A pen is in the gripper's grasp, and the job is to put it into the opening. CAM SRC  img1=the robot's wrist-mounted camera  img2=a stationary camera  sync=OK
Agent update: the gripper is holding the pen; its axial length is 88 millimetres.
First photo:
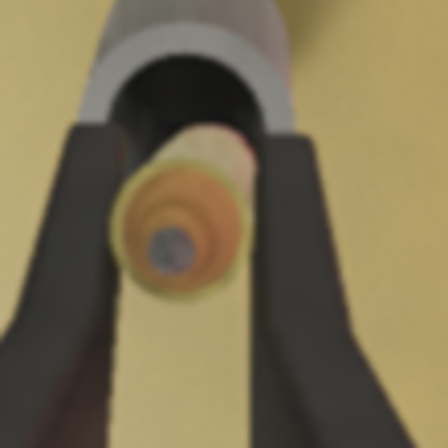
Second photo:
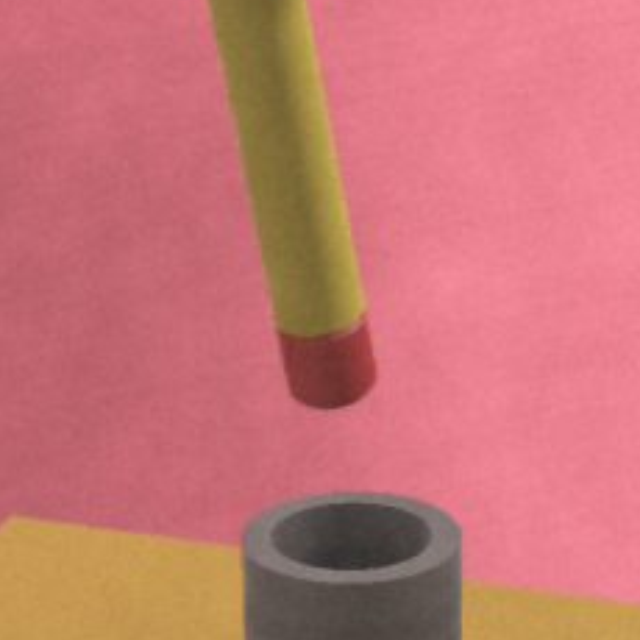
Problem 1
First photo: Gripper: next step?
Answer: Swing the pen's tail end 12° toward the bottom of the picture, pivoting on its leading end. Then push it straight in.

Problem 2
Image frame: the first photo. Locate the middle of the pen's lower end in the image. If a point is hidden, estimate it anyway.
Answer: [208, 174]

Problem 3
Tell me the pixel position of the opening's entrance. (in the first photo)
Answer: [185, 132]

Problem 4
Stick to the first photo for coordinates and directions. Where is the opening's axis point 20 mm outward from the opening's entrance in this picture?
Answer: [180, 189]

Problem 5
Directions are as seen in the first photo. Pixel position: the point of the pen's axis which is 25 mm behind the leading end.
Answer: [200, 190]

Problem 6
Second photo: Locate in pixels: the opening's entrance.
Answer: [351, 536]

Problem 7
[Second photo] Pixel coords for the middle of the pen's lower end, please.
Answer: [334, 390]

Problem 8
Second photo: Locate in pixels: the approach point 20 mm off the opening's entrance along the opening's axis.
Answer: [348, 344]

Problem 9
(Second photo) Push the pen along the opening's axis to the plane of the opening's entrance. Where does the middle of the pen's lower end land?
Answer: [336, 527]

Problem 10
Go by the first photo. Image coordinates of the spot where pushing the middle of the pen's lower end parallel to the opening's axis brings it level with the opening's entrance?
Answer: [211, 134]

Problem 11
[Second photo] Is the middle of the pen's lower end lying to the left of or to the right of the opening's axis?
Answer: Left
